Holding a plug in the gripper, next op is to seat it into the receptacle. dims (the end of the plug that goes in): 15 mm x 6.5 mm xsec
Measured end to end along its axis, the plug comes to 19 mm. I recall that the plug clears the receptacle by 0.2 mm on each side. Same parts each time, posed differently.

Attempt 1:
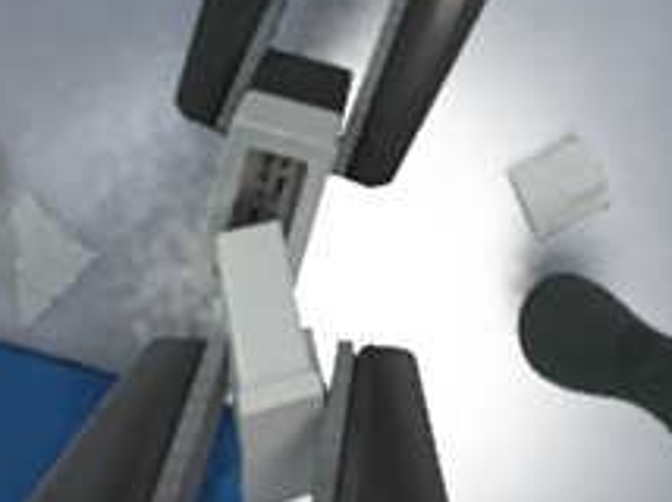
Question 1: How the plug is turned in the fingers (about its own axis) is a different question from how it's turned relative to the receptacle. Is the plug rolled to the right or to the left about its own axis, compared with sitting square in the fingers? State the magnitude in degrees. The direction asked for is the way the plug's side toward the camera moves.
Right, 2°

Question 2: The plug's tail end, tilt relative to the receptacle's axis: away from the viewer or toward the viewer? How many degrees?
Away, 20°
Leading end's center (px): (250, 272)

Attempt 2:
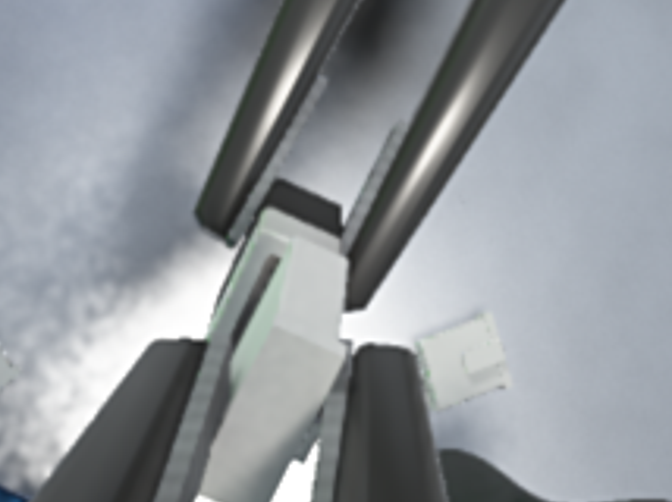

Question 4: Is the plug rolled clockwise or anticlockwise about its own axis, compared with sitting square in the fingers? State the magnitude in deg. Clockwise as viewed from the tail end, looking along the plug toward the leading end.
Clockwise, 24°

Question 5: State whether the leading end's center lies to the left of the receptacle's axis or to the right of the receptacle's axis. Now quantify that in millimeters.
Right, 2.5 mm

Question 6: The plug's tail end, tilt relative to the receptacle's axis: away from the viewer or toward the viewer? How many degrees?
Away, 7°
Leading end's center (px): (290, 309)

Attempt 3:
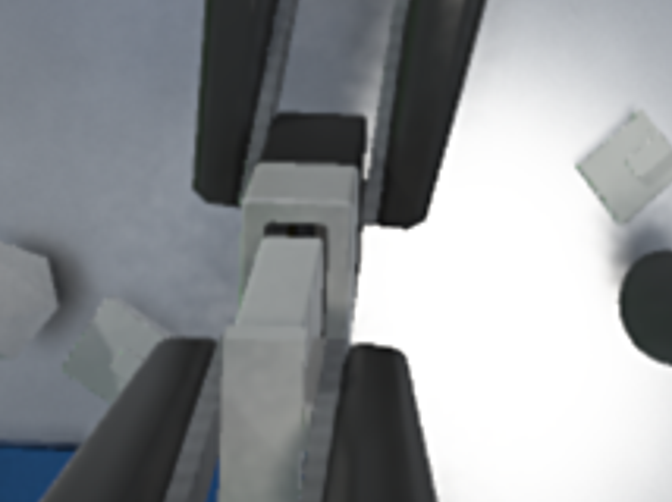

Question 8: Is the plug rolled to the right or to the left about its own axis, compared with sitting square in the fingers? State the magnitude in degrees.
0°

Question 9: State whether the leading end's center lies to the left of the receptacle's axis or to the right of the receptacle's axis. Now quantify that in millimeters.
0.0 mm

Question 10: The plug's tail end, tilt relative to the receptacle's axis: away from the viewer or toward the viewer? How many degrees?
0°
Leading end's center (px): (291, 304)

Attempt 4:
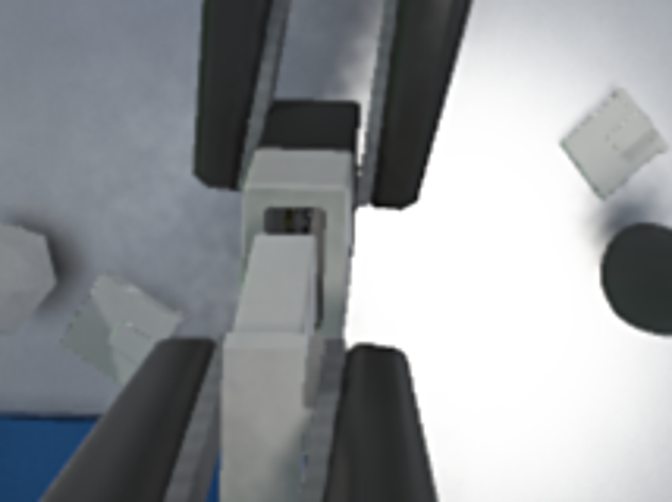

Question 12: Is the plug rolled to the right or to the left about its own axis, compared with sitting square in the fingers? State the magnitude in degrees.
0°

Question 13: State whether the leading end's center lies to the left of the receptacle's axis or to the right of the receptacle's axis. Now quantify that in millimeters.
Left, 0.3 mm

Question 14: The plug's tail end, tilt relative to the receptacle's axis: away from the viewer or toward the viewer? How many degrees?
Away, 2°
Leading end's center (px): (284, 299)

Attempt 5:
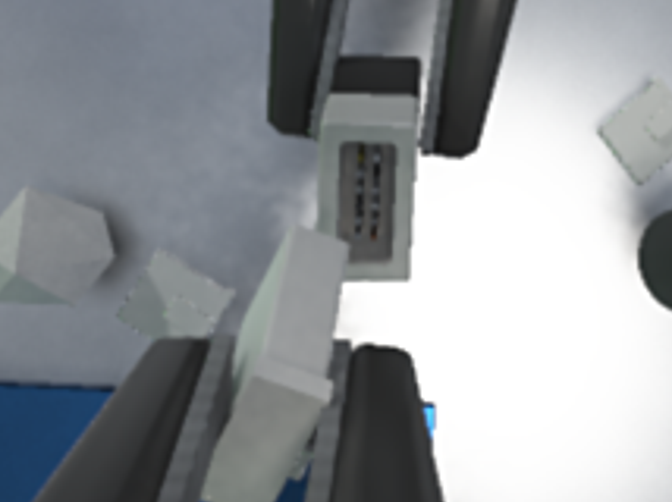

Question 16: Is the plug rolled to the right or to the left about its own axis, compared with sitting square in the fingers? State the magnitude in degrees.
Right, 21°

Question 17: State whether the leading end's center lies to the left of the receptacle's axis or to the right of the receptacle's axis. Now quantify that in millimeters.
Left, 6.0 mm

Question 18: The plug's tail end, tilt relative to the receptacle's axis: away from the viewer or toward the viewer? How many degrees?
Away, 16°
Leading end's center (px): (296, 282)

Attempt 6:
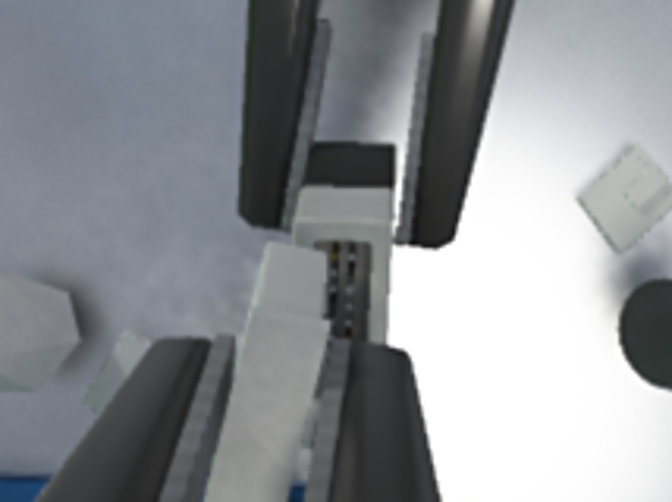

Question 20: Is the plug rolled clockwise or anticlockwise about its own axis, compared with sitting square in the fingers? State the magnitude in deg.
Clockwise, 12°

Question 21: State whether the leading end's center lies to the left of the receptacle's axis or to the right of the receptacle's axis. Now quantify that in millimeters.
Left, 6.3 mm

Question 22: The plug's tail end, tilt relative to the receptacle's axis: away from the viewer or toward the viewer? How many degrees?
Toward, 5°
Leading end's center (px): (280, 316)

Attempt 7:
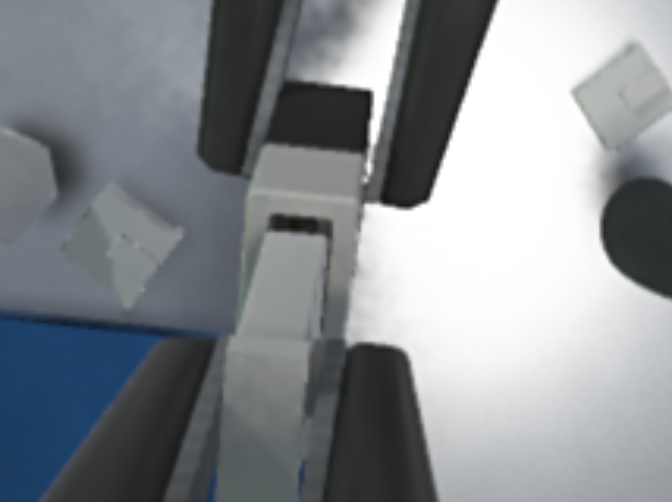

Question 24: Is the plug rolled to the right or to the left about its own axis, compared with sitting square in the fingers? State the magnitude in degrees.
Right, 3°

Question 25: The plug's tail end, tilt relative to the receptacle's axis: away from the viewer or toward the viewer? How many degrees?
Toward, 3°
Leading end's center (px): (291, 296)
